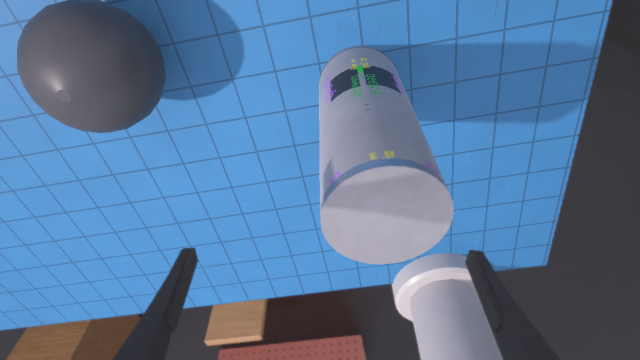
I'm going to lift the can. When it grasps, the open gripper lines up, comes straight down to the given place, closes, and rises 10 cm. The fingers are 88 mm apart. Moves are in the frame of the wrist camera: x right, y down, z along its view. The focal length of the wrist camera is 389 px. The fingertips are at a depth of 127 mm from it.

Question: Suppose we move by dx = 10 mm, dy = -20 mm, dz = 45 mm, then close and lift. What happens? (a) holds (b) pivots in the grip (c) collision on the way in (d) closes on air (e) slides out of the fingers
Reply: a

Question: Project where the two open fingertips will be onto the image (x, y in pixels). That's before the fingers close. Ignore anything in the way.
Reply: [252, 188] and [451, 190]

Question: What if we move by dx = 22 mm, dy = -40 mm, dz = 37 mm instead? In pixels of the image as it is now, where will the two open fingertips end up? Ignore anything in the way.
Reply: [276, 141] and [484, 144]

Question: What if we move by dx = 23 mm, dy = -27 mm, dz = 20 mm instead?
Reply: [273, 171] and [505, 173]

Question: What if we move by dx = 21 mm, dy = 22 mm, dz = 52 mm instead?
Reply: [279, 280] and [471, 281]

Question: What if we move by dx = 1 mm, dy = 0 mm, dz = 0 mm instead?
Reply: [199, 253] and [468, 255]

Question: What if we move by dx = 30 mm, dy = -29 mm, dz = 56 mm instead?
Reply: [298, 169] and [485, 171]

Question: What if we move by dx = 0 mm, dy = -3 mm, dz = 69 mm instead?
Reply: [240, 221] and [415, 223]

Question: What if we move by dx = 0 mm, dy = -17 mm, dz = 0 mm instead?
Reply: [197, 200] and [466, 202]

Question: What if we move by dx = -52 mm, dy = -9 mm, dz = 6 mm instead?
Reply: [48, 222] and [308, 224]
